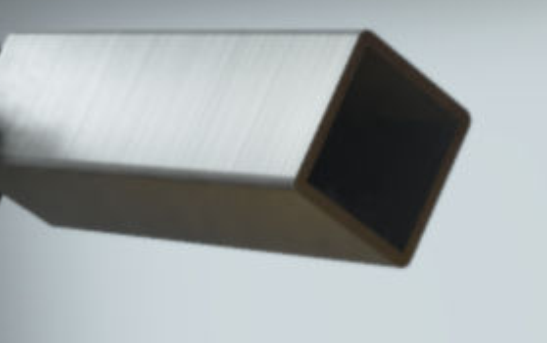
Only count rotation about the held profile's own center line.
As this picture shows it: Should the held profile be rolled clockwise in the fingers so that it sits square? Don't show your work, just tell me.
No
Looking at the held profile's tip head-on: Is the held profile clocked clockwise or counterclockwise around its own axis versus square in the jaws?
Clockwise
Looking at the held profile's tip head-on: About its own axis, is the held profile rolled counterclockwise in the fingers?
No
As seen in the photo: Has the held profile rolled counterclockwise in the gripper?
No
